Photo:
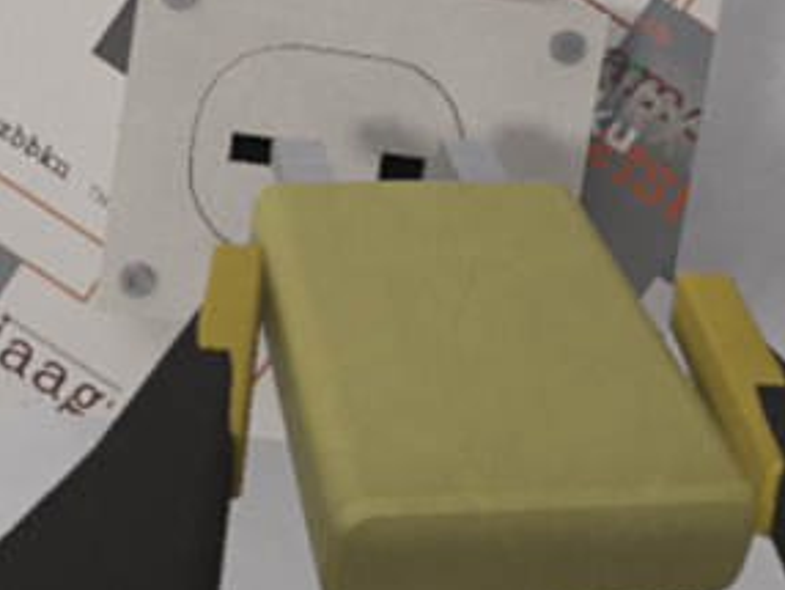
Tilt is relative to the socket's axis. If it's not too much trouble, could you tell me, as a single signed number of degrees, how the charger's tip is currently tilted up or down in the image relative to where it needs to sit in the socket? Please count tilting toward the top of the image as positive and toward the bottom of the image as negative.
+20°
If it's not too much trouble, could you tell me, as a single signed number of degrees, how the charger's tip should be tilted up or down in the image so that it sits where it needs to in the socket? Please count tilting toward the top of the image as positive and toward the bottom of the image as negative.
-20°
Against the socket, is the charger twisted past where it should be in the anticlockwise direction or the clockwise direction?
anticlockwise
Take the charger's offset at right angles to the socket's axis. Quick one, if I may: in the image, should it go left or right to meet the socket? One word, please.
left
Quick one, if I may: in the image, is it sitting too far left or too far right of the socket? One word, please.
right
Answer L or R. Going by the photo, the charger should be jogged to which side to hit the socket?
L
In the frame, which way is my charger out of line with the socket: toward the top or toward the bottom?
top
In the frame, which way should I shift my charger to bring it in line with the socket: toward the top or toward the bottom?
bottom
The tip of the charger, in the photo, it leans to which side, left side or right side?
left
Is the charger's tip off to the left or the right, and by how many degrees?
The left, 6°
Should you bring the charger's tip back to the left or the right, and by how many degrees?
The right, 6°
